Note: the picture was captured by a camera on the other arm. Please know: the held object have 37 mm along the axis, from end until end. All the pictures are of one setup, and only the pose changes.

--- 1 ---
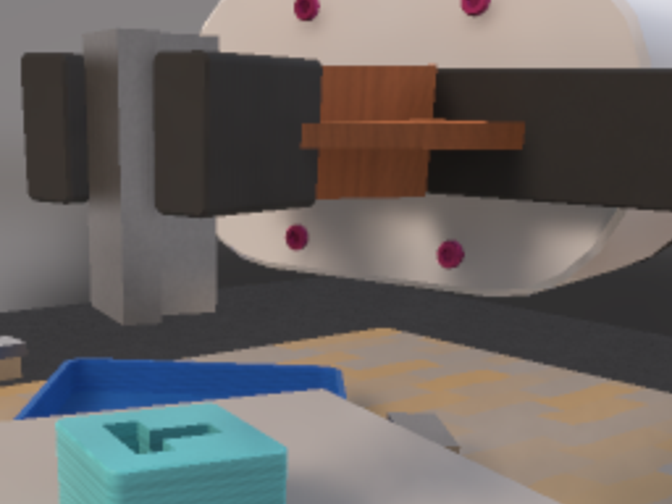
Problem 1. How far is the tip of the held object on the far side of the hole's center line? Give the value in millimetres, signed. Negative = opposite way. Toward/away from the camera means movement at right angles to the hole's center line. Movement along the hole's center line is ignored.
-5.9
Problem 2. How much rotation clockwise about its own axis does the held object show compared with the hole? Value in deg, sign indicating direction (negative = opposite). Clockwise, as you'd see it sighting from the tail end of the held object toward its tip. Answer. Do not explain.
+1.8
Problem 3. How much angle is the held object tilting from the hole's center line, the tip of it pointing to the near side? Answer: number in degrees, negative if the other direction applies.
0.0

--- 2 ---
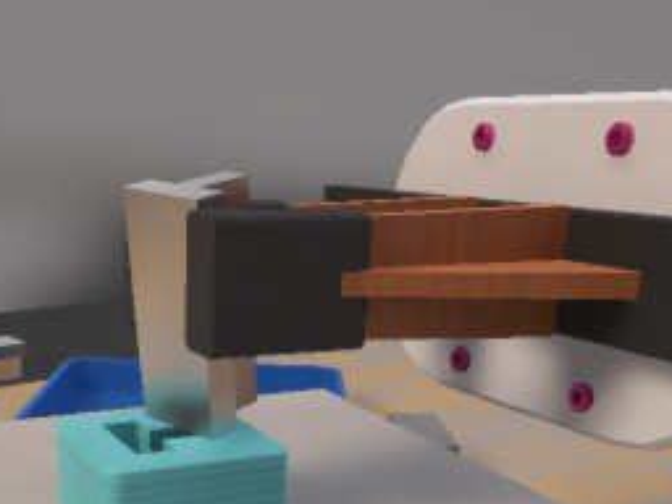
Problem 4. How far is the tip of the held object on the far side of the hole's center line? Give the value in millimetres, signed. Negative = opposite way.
+6.8
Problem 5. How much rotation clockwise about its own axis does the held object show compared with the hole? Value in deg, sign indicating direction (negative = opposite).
-20.1
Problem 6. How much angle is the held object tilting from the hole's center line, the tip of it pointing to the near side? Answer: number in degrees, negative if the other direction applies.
-7.3

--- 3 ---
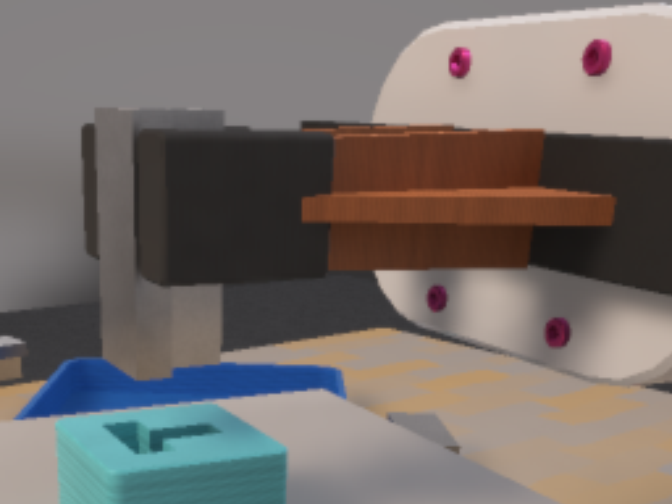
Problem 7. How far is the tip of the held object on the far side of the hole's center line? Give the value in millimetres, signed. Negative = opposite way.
0.0
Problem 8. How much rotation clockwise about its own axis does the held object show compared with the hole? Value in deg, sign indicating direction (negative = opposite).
0.0
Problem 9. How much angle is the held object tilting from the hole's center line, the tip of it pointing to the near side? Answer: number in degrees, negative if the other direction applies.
0.0
